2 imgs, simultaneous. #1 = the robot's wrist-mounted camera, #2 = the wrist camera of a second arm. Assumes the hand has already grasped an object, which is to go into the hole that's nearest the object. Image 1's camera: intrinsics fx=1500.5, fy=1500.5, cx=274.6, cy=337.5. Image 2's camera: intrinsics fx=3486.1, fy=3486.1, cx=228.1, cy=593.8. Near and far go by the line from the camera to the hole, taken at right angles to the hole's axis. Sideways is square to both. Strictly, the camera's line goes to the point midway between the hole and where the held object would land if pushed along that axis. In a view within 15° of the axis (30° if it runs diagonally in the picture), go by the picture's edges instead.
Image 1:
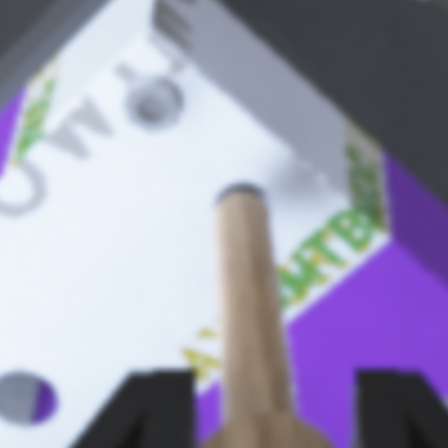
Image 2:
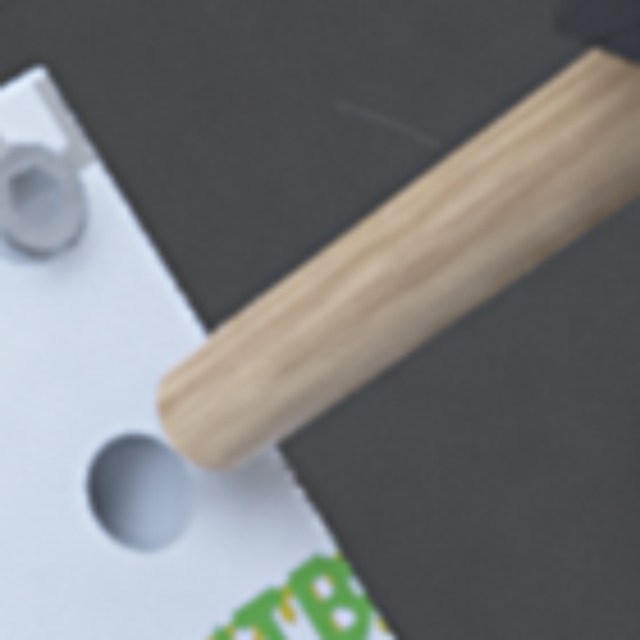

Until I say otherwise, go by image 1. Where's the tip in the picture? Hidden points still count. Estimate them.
[241, 219]
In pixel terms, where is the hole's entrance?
[242, 206]
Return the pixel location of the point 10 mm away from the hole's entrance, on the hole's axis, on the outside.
[240, 260]
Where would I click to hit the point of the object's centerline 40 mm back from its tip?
[260, 422]
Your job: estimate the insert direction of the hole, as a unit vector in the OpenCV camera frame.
[0.00, -0.61, 0.80]
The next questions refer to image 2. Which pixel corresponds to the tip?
[207, 415]
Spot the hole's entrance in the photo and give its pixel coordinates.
[140, 492]
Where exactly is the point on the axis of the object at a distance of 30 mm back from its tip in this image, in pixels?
[594, 138]
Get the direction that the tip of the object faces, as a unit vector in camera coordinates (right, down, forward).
[-0.54, 0.34, 0.77]
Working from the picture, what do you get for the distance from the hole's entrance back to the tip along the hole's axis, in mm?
6.3 mm
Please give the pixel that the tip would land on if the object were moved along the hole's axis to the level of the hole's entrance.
[148, 446]
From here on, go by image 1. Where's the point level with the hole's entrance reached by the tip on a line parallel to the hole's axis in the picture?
[242, 186]
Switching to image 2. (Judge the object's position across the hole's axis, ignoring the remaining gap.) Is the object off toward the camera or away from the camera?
away from the camera
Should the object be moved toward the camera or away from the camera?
toward the camera
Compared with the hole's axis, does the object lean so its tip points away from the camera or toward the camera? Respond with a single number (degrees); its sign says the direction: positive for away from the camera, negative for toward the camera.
-9
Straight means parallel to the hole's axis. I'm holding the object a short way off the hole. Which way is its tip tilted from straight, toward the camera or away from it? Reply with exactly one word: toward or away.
toward
